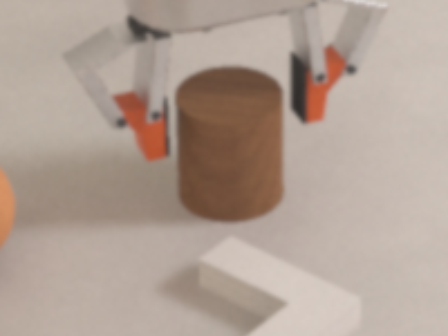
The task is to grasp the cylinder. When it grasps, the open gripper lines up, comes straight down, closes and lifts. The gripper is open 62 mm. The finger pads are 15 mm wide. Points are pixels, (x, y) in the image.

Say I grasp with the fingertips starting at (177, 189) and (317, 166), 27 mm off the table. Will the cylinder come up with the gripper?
No
